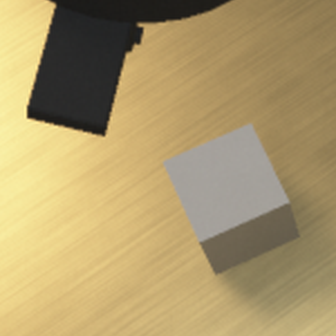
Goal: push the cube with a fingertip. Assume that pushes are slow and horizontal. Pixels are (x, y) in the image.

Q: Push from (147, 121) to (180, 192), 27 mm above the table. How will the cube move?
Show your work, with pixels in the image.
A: In the image, it goes mostly down.
The center of mass is at (233, 200). Projected to the push's height, it's at (227, 186).
The push's line passes left of the center of mass.
Pushing down, left of the center of mass, turns it counterclockwise.
Answer: It slides, and turns counterclockwise by about 40° (seen from above).
